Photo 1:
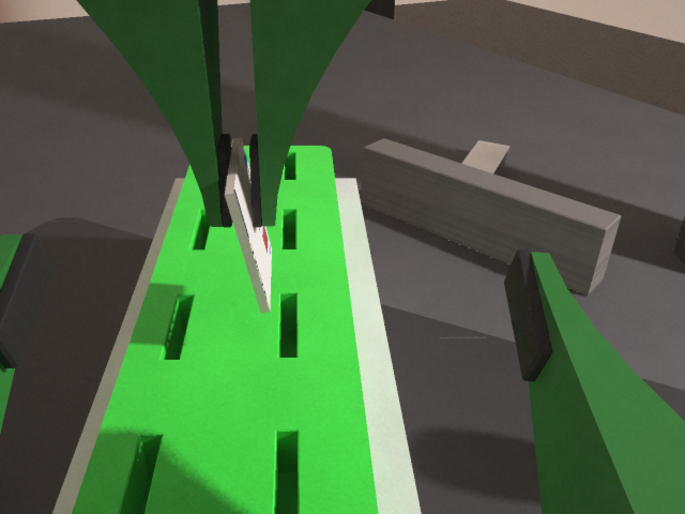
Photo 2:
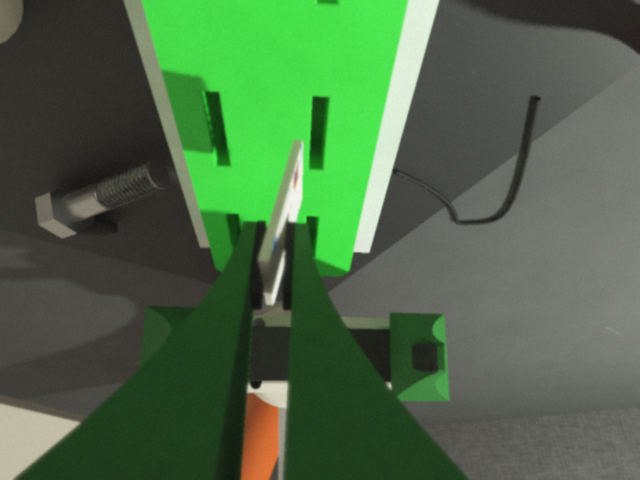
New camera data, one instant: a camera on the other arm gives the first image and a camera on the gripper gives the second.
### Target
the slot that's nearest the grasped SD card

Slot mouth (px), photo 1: (288, 322)
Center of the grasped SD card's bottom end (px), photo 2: (298, 171)
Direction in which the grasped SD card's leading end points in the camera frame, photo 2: [0.19, -0.84, 0.50]
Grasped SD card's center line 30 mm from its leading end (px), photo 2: (269, 277)
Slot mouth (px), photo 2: (317, 136)
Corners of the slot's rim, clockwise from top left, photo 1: (280, 292), (296, 292), (296, 356), (278, 356)
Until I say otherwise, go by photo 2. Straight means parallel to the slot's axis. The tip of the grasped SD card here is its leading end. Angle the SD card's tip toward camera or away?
away
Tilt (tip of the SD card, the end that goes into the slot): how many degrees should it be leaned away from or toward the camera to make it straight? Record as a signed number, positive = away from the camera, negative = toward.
4.8°
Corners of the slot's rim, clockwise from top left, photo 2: (311, 96), (329, 97), (322, 170), (308, 169)
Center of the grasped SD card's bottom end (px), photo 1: (266, 279)
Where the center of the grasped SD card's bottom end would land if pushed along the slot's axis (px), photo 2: (299, 136)
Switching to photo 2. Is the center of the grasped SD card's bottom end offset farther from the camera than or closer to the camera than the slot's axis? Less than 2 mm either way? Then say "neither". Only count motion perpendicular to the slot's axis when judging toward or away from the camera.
neither
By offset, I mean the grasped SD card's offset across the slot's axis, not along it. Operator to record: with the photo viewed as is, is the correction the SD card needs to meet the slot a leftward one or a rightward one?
Rightward
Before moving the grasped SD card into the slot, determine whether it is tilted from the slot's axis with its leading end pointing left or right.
Right
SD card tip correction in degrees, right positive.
-10.7
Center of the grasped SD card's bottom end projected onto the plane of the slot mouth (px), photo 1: (268, 323)
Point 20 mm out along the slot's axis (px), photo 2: (317, 193)
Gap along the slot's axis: 13.0 mm
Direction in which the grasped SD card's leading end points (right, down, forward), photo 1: [0.15, 0.79, 0.60]
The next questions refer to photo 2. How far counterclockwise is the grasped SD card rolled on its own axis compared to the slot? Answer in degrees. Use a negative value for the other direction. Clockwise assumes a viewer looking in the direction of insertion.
0.0
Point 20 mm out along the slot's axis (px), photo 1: (286, 254)
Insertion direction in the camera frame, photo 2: [0.00, -0.82, 0.58]
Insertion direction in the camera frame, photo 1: [-0.03, 0.85, 0.52]
